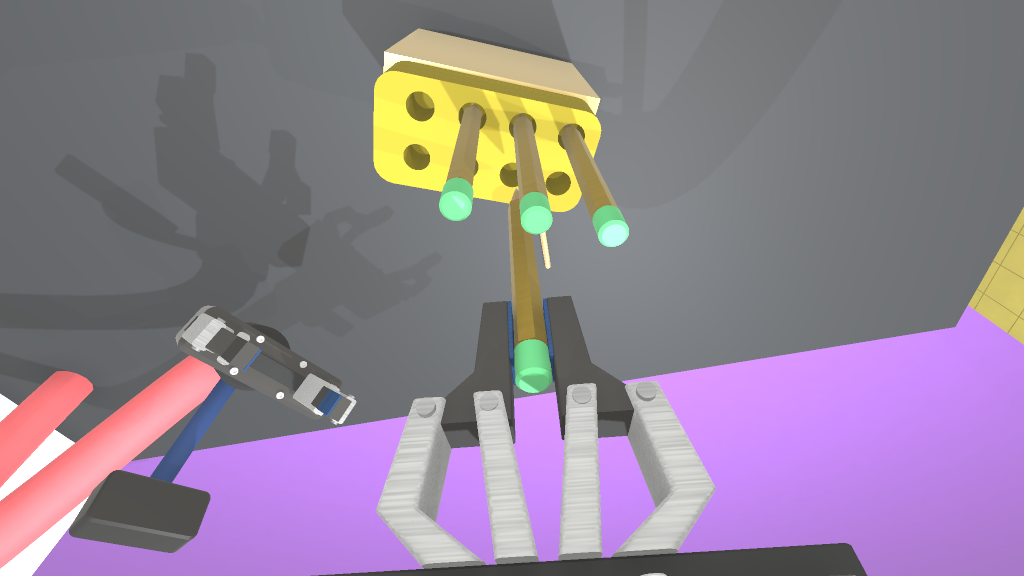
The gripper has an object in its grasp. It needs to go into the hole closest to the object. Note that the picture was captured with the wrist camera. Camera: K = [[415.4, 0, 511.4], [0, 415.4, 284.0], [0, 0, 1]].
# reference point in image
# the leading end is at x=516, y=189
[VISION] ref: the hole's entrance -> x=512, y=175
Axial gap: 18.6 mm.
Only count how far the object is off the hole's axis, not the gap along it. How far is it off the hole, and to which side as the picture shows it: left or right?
1.4 mm to the right
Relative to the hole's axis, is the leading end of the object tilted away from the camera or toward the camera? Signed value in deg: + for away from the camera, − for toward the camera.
0
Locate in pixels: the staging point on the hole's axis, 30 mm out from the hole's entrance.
x=514, y=199
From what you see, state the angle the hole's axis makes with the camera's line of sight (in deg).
22°
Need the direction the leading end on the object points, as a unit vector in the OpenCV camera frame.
[-0.03, -0.60, 0.80]
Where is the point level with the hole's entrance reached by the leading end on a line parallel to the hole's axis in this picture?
x=515, y=174
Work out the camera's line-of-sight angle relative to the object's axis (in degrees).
24°
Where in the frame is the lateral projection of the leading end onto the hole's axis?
x=513, y=189
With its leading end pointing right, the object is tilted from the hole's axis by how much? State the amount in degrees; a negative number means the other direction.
0
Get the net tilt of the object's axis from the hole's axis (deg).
0°
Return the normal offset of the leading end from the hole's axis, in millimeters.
1.4 mm
